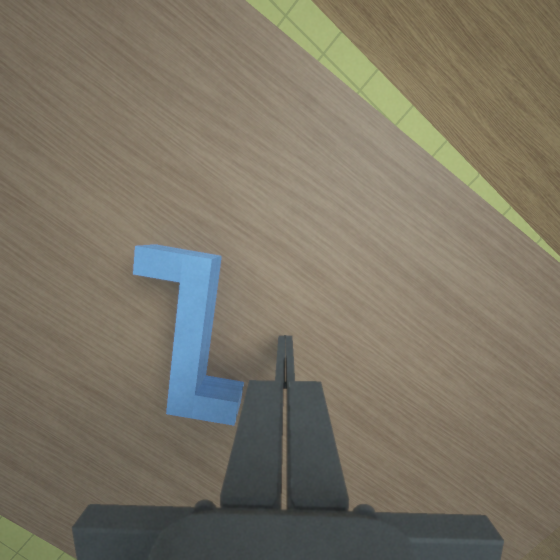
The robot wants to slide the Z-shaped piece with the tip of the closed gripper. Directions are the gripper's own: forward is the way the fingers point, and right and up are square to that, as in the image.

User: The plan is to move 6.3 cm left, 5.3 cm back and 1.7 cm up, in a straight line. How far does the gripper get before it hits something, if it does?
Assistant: All the way

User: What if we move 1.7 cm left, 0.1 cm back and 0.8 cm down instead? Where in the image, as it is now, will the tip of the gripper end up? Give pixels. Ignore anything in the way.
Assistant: (259, 359)
